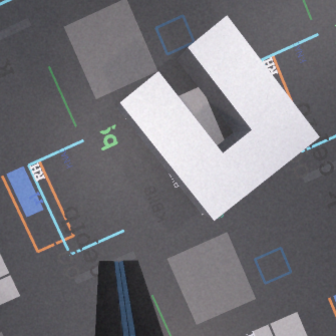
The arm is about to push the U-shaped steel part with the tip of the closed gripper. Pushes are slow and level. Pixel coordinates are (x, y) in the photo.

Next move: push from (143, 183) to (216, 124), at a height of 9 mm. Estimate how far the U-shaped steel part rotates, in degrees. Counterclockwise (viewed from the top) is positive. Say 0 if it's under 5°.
0
